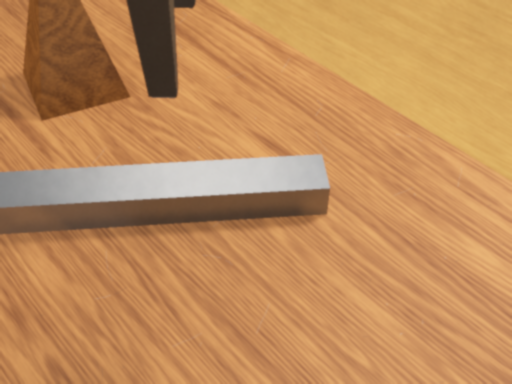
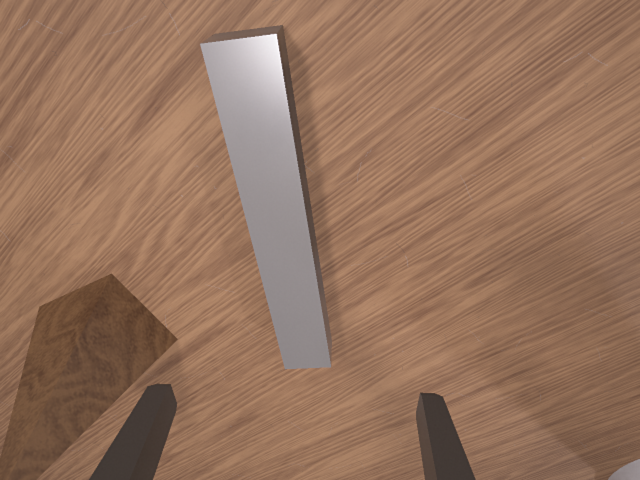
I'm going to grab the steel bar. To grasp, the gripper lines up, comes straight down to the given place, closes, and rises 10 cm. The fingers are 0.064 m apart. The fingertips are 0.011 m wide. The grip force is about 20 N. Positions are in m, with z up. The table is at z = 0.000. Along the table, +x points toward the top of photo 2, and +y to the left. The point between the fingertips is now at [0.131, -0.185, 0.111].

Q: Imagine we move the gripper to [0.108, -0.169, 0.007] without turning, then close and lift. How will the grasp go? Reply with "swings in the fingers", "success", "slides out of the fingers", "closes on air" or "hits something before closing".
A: success
